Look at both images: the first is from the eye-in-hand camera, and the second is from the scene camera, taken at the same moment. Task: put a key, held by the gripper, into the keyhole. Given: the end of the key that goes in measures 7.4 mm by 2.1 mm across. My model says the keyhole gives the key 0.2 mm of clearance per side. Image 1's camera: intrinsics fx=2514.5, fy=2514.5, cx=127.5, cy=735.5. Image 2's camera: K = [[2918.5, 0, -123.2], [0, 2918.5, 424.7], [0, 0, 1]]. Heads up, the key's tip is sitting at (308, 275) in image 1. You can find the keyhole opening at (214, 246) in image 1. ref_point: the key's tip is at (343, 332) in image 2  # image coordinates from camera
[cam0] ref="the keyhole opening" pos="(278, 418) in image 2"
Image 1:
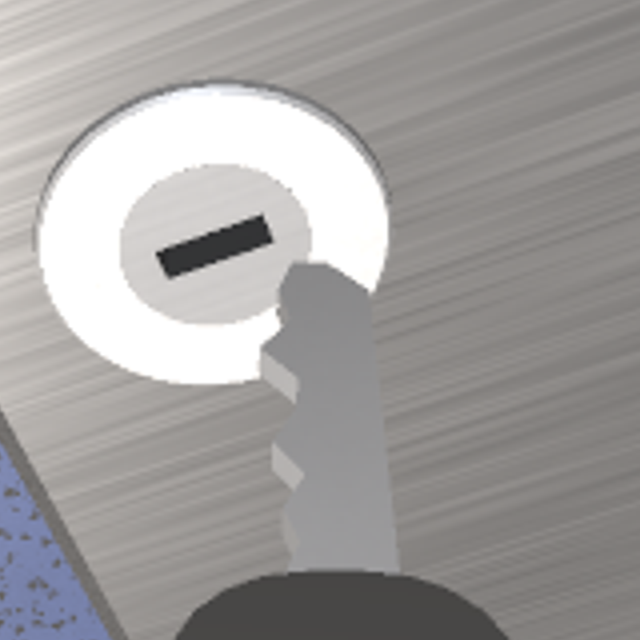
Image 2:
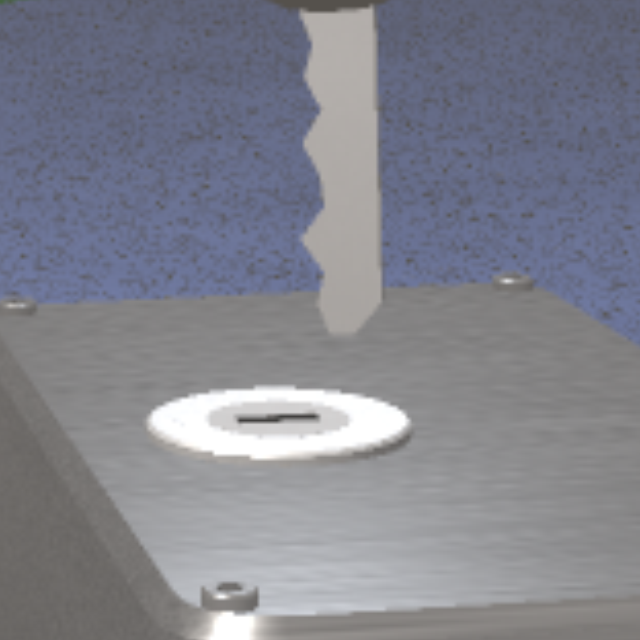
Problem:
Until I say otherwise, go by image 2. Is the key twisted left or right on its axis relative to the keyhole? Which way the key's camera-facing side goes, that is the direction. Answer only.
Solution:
Left

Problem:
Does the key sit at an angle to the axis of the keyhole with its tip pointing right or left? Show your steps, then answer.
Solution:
Tip at (343, 332)
20 mm back along its center line: (337, 120)
If it were straight, that would be at (346, 119)
The difference has a component of 9.3 px left
At about 11.02 px/mm, that's 9.3 / 11.02 = 0.8 mm
Its back end leans asin(0.8 / 20) = 2° that way, so its tip points right
Final answer: Right

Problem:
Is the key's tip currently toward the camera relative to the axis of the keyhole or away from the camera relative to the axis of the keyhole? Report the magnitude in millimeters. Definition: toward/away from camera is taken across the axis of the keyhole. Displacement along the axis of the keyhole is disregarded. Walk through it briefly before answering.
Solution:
Image 2: tip at (343, 332), keyhole at (278, 418)
Image 1: tip at (308, 275), keyhole at (214, 246)
Let g be the gap along the axis, d the offset away from image 2's camera, and s the offset to the right in image 2
s ≈ 5.9 mm
In image 2 it looks 8.2 mm out along the axis: 0.97 g + 0.25 d = 8.2
In image 1 it looks 2.5 mm out along the axis: 0.58 g - 0.81 d - 0.01 s = 2.5
Solving: g = 7.8 mm, d = 2.4 mm
Final answer: 2.4 mm away
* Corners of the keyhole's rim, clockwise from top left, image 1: (154, 251), (262, 213), (274, 242), (167, 279)
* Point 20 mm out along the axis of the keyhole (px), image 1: (235, 432)
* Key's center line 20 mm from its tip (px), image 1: (324, 474)
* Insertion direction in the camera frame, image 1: [-0.04, -0.72, 0.69]
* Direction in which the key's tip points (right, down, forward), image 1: [0.00, -0.73, 0.69]
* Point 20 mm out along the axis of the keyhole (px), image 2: (280, 208)
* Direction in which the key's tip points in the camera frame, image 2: [0.07, 0.97, 0.25]
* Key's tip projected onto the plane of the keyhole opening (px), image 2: (342, 413)
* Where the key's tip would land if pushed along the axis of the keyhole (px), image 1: (298, 206)

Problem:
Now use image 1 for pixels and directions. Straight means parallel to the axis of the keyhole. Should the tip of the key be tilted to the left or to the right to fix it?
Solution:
The tip should be tilted to the left.
